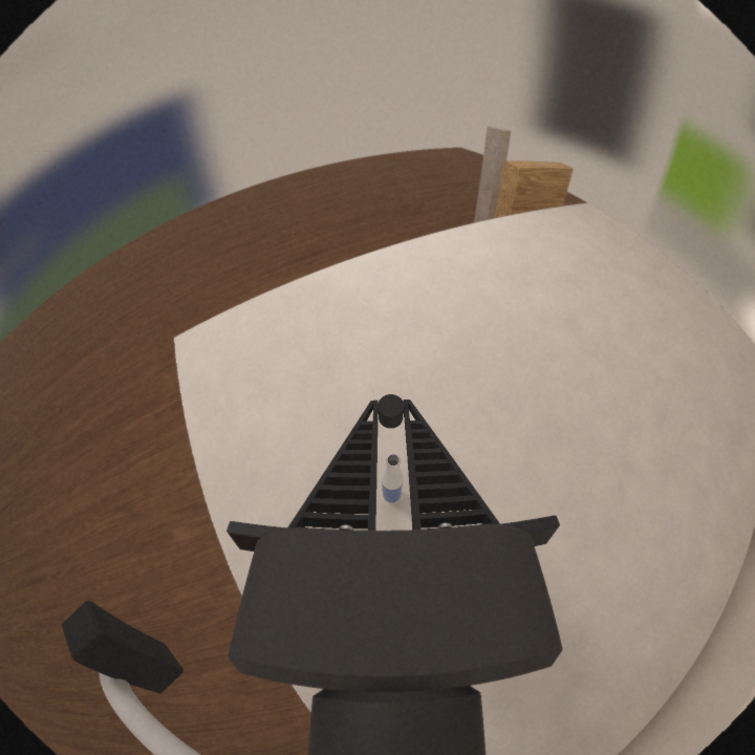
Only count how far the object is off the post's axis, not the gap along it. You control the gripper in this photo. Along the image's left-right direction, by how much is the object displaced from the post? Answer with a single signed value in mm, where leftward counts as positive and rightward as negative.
+2 mm
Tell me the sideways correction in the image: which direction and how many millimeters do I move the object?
Right, 2 mm
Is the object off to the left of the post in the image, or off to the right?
It's off to the left.
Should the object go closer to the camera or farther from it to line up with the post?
Closer
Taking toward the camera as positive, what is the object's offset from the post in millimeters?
-14 mm
